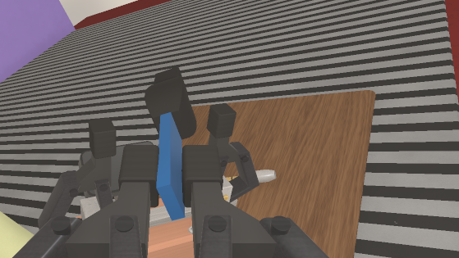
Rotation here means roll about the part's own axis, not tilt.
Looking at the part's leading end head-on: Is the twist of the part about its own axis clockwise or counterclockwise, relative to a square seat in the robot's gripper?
clockwise
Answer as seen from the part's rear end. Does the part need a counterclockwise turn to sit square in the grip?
no
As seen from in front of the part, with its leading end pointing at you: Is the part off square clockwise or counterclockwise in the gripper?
clockwise
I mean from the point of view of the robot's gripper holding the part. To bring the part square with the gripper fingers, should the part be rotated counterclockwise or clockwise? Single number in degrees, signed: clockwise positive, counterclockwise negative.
19
